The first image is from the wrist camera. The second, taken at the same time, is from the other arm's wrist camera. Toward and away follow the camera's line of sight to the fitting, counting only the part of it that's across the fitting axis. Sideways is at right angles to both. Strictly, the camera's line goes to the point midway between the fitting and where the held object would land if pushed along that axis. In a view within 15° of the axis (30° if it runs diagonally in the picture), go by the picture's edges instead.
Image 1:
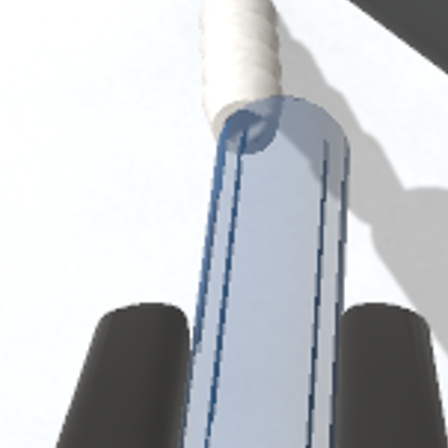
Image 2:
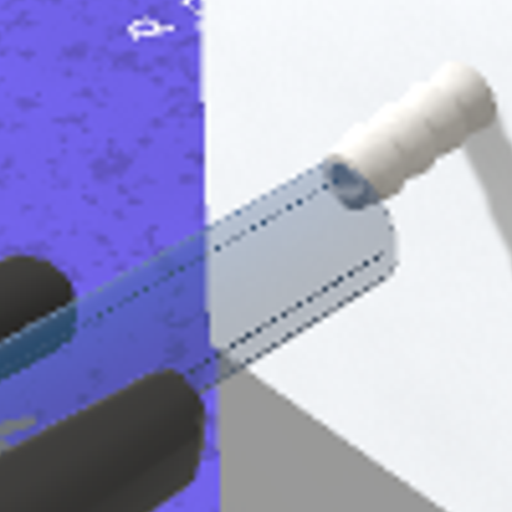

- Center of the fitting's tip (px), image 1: [244, 127]
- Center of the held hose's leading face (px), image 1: [283, 151]
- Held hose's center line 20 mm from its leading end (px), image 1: [270, 309]
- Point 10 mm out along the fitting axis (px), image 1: [248, 203]
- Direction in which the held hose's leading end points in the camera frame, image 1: [0.01, -0.64, 0.77]
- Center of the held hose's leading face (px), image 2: [354, 220]
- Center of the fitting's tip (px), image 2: [345, 182]
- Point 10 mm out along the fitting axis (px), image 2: [261, 242]
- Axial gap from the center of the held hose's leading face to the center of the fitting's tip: 2 mm
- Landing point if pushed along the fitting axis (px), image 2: [372, 207]
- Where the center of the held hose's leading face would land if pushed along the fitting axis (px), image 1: [282, 135]

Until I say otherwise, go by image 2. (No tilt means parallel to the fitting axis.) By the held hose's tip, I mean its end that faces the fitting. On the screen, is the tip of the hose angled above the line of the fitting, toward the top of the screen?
No

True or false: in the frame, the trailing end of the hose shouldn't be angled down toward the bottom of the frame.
False

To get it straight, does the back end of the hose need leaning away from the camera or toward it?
Toward the camera

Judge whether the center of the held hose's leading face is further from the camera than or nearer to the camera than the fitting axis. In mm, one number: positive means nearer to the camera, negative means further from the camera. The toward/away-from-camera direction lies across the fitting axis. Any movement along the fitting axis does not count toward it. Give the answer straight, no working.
1

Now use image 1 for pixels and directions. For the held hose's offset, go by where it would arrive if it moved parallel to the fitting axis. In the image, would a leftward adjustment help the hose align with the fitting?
Yes

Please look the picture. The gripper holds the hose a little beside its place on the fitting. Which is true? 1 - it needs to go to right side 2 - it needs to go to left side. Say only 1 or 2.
2

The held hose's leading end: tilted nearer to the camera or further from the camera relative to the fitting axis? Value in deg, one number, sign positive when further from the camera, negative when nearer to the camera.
1
